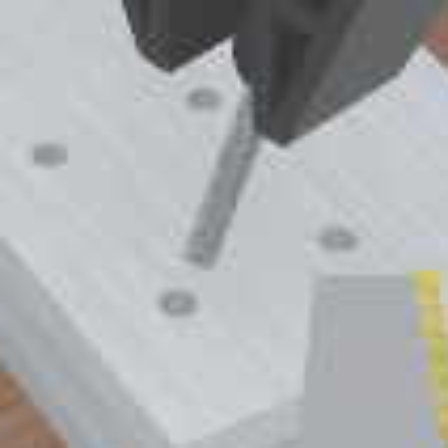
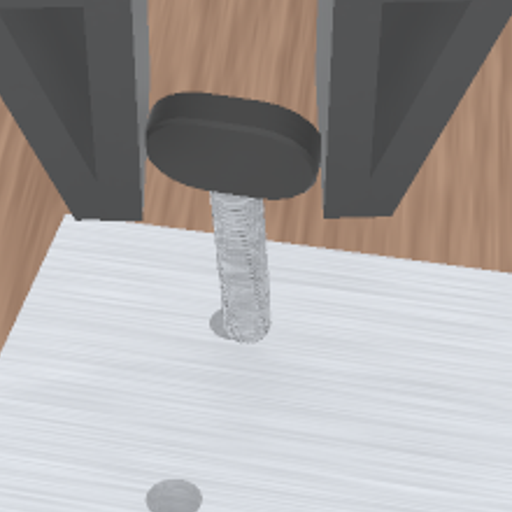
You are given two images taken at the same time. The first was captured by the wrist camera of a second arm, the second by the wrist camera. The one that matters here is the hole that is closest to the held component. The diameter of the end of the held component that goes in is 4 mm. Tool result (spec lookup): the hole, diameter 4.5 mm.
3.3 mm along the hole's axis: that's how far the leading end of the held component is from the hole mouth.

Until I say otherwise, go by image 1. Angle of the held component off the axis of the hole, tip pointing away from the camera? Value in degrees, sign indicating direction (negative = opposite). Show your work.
If it were straight, the held component would be seen about 48° from end-on
It's seen about 63° from end-on
Its back end leans 63 - 48 = 15° away from the camera, so its tip points towards the camera
Answer: -15

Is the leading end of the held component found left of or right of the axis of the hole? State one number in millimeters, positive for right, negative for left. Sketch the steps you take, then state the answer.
Tip at (197, 260), hole at (177, 303)
Gap along the axis ≈ 3.3 mm
Pushed straight in, it lands at (196, 282)
Its miss has a component of 18.3 px right
Scale that way ≈ 8.91 px/mm
Offset = 18.3 / 8.91 = 2.1 mm
Answer: 2.1

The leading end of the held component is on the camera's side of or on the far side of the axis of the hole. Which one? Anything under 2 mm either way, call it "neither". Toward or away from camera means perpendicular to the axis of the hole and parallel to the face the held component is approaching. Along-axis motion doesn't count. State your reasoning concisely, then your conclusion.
Image 1: tip at (197, 260), hole at (177, 303)
Image 2: tip at (247, 323), hole at (235, 322)
Let g be the gap along the axis, d the offset away from image 1's camera, and s the offset to the right in image 1
s ≈ 2.1 mm
In image 1 it looks 4.9 mm out along the axis: 0.73 g + 0.68 d = 4.9
In image 2 it looks -0.1 mm out along the axis: 0.76 g - 0.47 d - 0.45 s = -0.1
Solving: g = 3.3 mm, d = 3.6 mm
Answer: Far side

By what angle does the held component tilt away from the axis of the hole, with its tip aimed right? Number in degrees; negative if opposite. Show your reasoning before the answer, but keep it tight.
Tip at (197, 260)
10 mm back along its center line: (227, 184)
If it were straight, that would be at (200, 192)
The difference has a component of 26.6 px right
At about 9.16 px/mm, that's 26.6 / 9.16 = 2.9 mm
Its back end leans asin(2.9 / 10) = 17° that way, so its tip points left
Answer: -17
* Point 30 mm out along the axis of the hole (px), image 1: (184, 89)
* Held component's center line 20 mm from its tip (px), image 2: (236, 194)
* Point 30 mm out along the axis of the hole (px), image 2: (234, 9)
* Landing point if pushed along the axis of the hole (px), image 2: (247, 353)

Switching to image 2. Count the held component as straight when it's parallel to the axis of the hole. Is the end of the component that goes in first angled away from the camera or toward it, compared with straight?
away

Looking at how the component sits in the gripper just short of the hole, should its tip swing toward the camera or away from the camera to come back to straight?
Its tip should swing 22° toward the camera.
